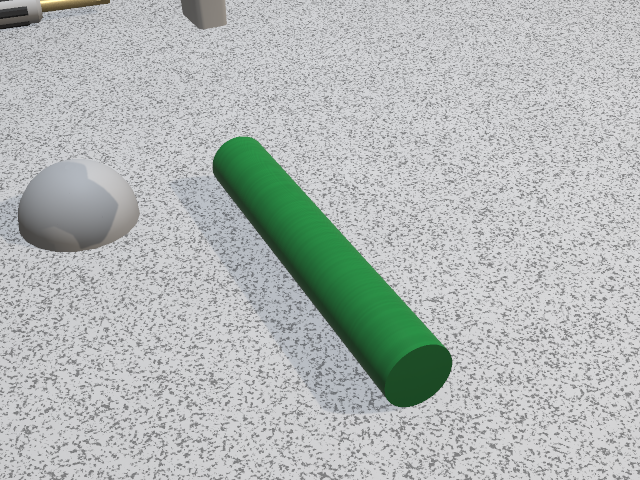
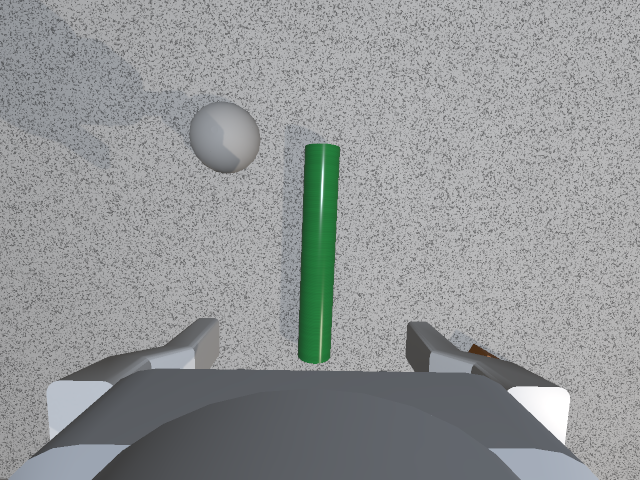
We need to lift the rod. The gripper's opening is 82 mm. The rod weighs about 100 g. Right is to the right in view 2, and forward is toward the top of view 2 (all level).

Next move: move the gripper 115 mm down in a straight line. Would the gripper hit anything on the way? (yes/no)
no
